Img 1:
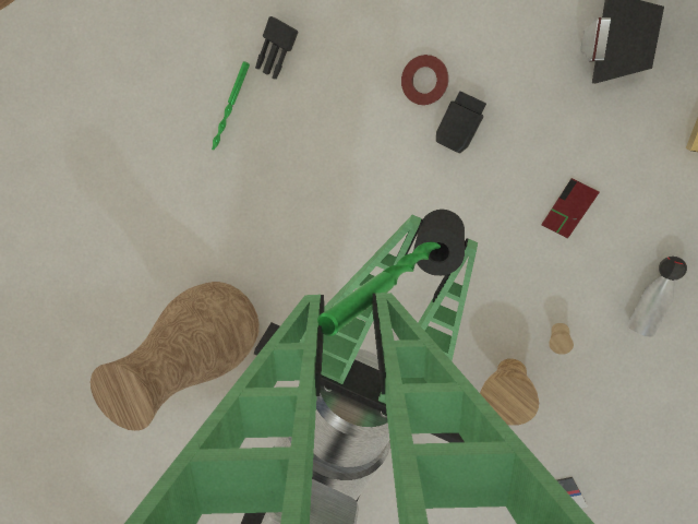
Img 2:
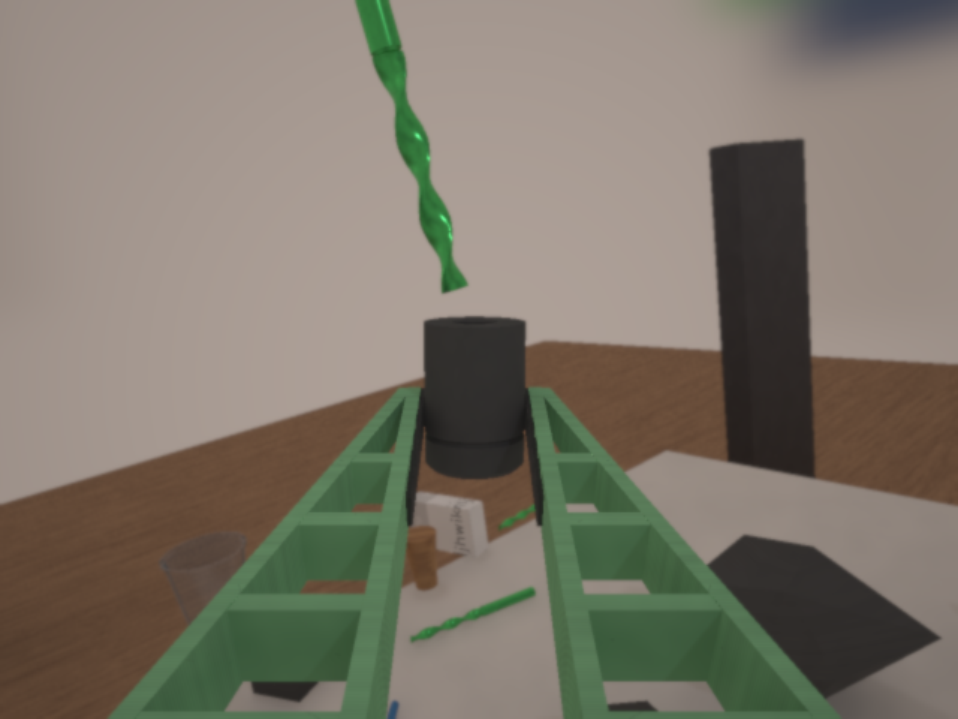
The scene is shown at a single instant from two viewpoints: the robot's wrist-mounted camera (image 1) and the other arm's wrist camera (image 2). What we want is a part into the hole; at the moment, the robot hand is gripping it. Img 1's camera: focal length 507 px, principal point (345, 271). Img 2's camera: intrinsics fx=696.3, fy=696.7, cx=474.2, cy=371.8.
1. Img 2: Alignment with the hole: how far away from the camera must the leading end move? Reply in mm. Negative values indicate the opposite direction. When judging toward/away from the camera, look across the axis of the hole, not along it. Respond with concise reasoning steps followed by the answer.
Img 2: leading end at (455, 289), hole at (474, 321)
Img 1: leading end at (432, 245), hole at (438, 252)
Let g be the gap along the axis, d the offset away from img 2's camera, and s the offset to the right in img 2
s ≈ -3.7 mm
In img 2 it looks 6.2 mm out along the axis: 0.99 g + 0.11 d = 6.2
In img 1 it looks -2.4 mm out along the axis: 0.35 g - 0.9 d + 0.27 s = -2.4
Solving: g = 5.8 mm, d = 3.8 mm
=> -3.8

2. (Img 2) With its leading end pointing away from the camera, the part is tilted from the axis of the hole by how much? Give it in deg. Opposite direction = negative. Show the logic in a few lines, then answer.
If it were straight, the part would be seen about 86° from end-on
It's seen about 85° from end-on
Its rear end leans 86 - 85 = 1° closer to the camera, so its leading end points farther from the camera
=> 1

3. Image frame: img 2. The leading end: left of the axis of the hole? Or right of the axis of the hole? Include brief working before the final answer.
Leading end at (455, 289), hole at (474, 321)
Gap along the axis ≈ 5.8 mm
Pushed straight in, it lands at (455, 319)
Its miss has a component of 19.3 px left
Scale that way ≈ 5.16 px/mm
Offset = 19.3 / 5.16 = 3.7 mm
=> left

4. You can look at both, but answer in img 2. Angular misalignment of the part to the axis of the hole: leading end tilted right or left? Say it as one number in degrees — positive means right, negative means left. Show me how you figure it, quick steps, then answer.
Leading end at (455, 289)
50 mm back along its center line: (378, 21)
If it were straight, that would be at (453, 13)
The difference has a component of 75.3 px left
At about 5.53 px/mm, that's 75.3 / 5.53 = 13.6 mm
Its rear end leans asin(13.6 / 50) = 16° that way, so its leading end points right
=> 16
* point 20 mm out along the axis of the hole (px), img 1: (436, 272)
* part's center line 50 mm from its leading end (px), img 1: (378, 286)
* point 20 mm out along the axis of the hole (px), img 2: (474, 214)
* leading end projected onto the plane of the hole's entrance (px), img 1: (433, 240)

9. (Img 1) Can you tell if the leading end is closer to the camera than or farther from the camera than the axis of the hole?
closer

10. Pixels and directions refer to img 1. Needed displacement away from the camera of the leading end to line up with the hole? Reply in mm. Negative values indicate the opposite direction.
4.7
